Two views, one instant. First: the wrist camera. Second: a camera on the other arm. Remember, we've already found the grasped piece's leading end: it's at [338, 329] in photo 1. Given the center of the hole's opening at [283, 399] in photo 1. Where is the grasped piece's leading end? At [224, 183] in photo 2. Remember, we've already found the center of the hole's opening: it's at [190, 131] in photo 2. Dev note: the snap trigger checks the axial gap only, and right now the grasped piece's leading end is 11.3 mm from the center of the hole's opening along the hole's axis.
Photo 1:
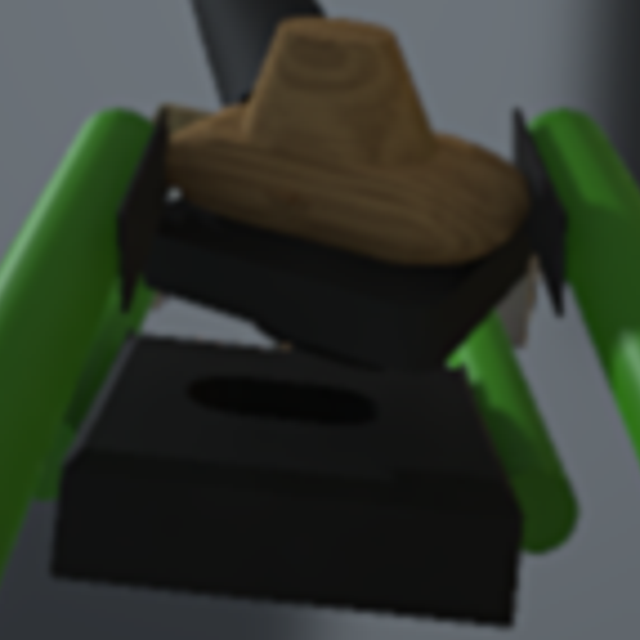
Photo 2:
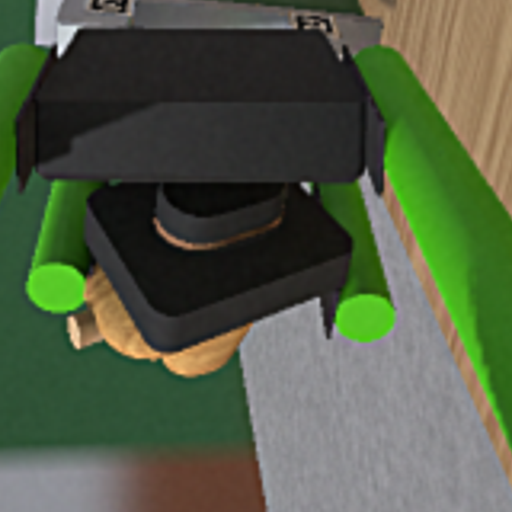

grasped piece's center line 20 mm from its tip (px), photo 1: [338, 208]
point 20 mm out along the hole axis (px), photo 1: [296, 268]
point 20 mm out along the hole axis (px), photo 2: [190, 220]
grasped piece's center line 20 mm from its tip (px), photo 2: [213, 257]
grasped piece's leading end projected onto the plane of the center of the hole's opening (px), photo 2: [224, 133]
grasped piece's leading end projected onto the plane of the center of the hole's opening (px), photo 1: [331, 402]
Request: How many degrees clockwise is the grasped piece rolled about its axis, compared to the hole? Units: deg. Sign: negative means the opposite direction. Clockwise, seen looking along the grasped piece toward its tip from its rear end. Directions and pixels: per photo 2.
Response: +31
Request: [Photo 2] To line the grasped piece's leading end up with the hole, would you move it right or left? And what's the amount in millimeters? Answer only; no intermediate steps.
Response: 7 mm left
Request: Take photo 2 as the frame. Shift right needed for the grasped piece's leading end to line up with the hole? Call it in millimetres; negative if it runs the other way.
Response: -7
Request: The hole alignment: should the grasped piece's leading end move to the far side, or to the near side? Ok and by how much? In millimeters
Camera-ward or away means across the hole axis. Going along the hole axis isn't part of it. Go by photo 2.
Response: 1 mm to the far side
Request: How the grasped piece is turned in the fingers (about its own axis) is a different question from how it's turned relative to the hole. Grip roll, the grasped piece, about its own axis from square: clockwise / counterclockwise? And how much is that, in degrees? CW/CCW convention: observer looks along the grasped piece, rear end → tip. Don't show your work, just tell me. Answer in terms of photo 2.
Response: 30 degrees clockwise
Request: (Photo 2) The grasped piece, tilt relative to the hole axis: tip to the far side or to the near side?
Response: near side
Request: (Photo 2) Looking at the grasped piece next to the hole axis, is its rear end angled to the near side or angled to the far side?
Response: far side
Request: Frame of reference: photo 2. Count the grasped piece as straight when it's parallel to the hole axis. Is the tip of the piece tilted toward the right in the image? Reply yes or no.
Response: yes
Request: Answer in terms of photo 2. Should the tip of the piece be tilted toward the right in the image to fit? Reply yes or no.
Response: no
